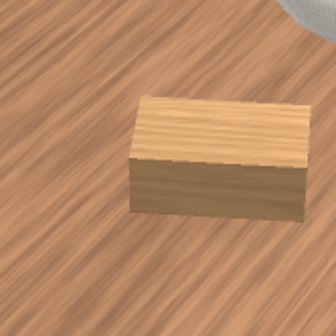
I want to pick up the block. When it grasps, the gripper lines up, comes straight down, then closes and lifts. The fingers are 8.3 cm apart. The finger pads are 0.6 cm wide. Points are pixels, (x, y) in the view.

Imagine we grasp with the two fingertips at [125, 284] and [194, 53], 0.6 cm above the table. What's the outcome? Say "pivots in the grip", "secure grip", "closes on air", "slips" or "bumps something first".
secure grip
